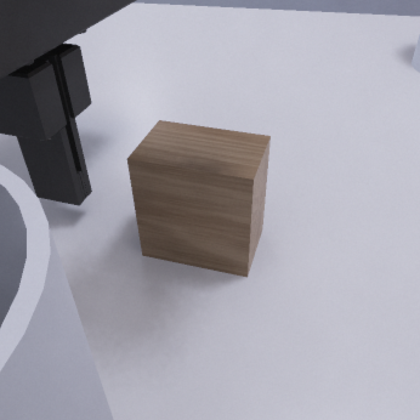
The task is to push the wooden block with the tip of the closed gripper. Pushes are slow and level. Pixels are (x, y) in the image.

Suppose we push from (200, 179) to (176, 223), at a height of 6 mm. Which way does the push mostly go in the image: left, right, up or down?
down

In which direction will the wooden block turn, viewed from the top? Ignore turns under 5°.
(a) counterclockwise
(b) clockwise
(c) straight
a
